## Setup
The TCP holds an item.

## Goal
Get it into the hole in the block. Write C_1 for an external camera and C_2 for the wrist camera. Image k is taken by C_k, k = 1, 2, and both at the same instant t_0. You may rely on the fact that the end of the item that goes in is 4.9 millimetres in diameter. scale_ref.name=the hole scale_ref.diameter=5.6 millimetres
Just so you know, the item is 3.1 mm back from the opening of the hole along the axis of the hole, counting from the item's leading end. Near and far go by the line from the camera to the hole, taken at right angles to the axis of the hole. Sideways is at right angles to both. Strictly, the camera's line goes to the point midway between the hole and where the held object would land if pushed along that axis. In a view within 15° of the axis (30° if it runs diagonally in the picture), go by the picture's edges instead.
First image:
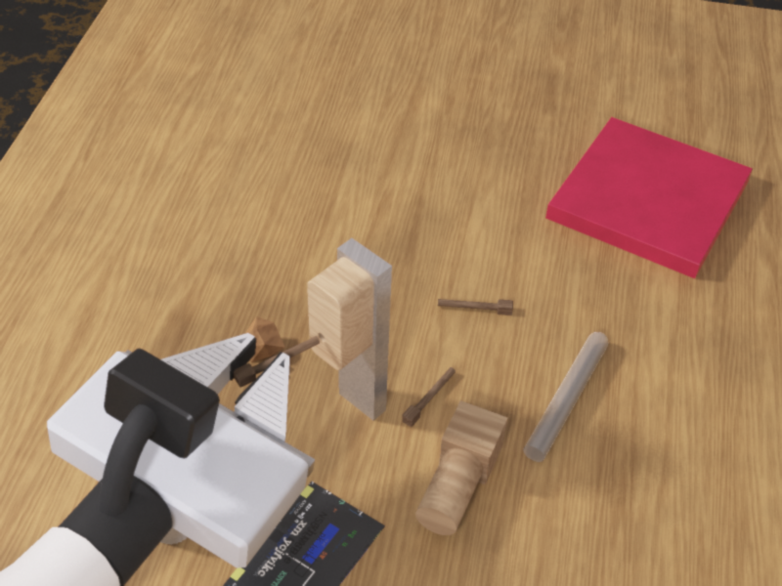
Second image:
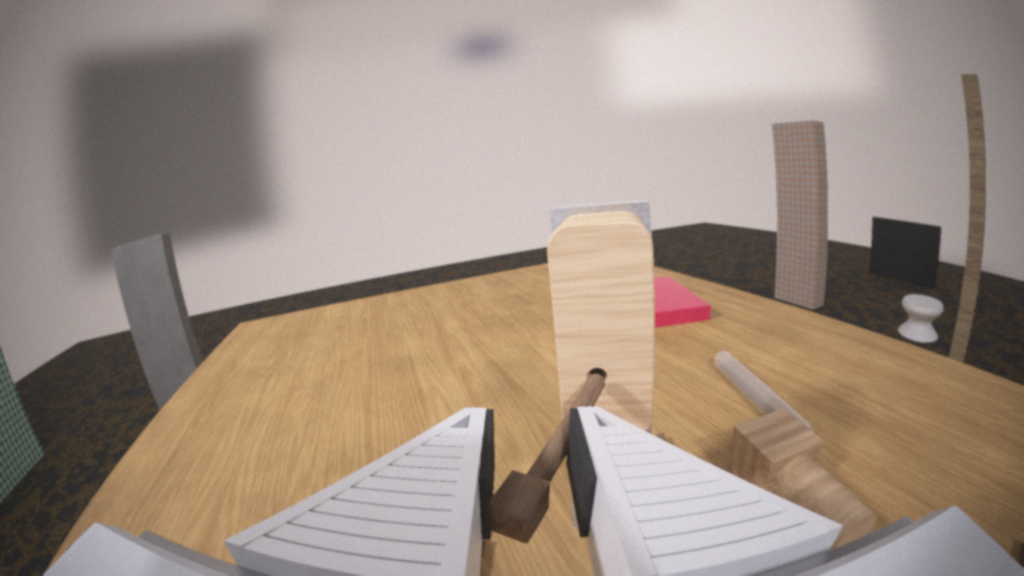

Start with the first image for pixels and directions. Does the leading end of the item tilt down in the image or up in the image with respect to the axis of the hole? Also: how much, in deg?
Down, 11°
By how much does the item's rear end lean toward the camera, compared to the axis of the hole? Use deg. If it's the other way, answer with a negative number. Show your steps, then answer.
If it were straight, the item would be seen about 64° from end-on
It's seen about 73° from end-on
Its rear end leans 73 - 64 = 9° away from the camera, so its leading end points toward the camera
Answer: -9
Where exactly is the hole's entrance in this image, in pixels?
(321, 337)
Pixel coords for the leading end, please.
(317, 339)
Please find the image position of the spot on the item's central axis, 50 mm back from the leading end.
(239, 377)
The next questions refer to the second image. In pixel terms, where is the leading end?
(596, 382)
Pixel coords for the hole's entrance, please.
(597, 377)
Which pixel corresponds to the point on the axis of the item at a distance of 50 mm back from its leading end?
(511, 518)
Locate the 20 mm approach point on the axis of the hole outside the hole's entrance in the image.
(593, 417)
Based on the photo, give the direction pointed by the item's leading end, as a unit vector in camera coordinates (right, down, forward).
[0.45, -0.31, 0.84]
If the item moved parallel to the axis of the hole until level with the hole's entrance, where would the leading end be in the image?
(597, 376)
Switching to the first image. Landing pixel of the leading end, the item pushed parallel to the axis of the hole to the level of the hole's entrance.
(321, 336)
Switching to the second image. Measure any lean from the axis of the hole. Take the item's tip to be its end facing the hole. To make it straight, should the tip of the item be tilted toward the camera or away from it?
The tip should be tilted 3° away from the camera.
